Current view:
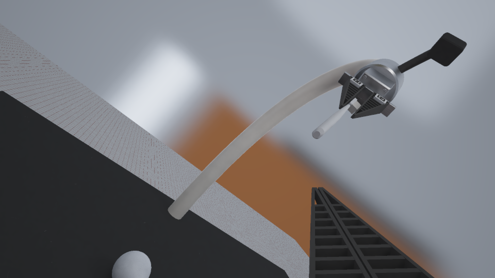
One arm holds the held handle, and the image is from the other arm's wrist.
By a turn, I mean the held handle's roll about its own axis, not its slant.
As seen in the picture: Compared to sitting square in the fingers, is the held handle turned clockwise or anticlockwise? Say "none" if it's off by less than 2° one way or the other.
Clockwise
